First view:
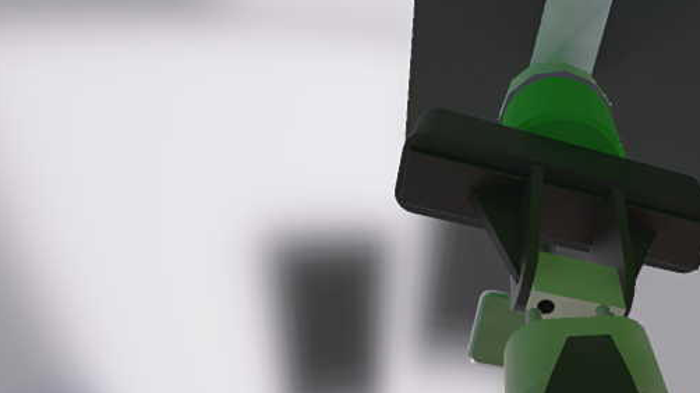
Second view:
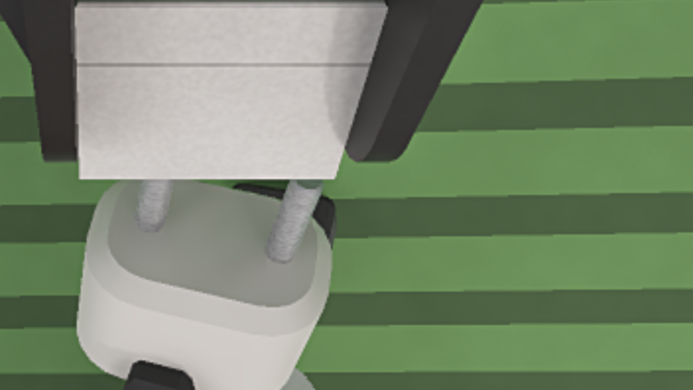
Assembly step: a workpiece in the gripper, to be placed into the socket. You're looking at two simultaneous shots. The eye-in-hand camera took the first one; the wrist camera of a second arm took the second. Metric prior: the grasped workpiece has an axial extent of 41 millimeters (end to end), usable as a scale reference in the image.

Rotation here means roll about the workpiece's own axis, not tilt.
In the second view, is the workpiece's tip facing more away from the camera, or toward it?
toward

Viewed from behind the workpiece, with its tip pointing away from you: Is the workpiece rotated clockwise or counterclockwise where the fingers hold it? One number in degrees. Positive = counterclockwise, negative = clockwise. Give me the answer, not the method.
-6

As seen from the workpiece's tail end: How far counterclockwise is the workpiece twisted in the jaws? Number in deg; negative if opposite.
-6

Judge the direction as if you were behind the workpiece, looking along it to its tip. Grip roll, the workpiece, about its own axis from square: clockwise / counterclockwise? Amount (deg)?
clockwise, 6 deg
